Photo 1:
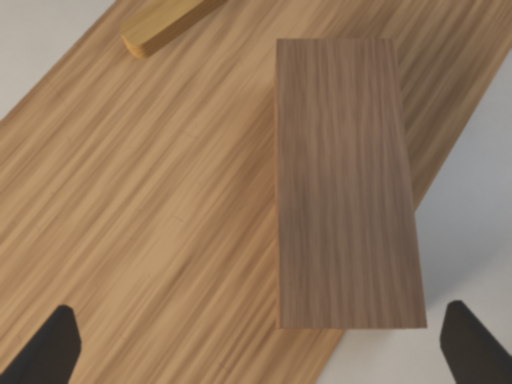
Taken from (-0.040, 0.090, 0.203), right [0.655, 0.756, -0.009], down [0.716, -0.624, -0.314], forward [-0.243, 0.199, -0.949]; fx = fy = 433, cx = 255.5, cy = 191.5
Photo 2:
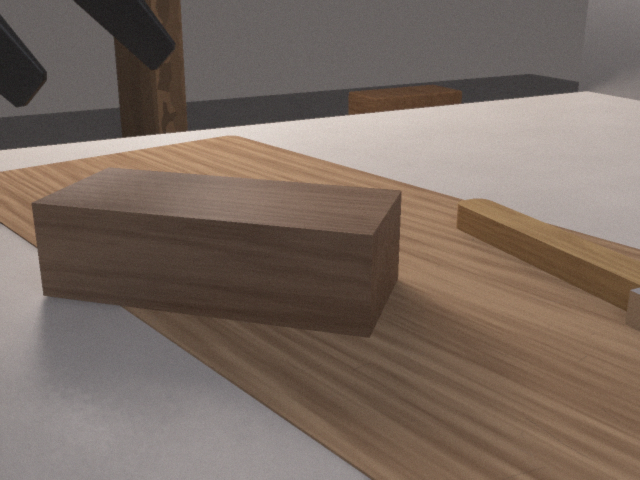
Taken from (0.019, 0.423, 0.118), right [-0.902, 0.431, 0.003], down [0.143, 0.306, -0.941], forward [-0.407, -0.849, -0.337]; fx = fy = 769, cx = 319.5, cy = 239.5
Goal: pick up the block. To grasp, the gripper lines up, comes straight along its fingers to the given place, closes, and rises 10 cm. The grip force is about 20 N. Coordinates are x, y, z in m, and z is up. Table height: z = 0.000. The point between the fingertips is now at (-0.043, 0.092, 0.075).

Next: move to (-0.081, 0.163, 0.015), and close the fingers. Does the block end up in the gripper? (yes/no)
yes

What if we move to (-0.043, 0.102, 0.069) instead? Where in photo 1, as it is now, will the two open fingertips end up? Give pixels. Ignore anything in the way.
(112, 304) and (455, 300)

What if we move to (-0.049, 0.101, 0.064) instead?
(103, 290) and (433, 286)
